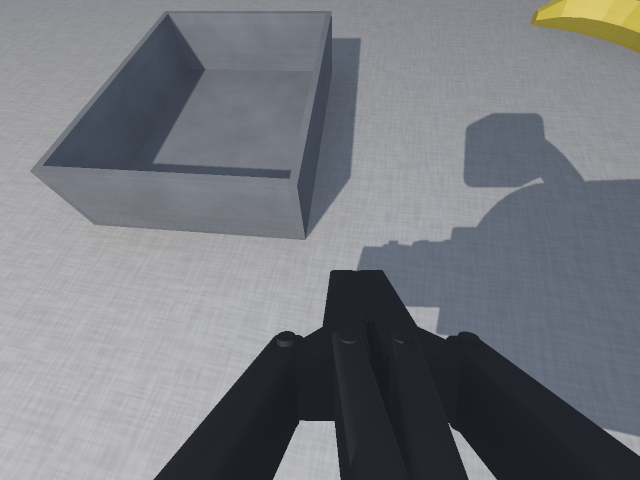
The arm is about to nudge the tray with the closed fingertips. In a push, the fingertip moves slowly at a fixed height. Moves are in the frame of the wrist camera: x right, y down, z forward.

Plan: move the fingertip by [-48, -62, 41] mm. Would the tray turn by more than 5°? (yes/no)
no

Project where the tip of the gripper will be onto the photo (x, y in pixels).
[263, 167]

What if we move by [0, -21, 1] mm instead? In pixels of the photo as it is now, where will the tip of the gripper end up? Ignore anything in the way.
[356, 240]

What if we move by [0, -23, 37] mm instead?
[348, 237]
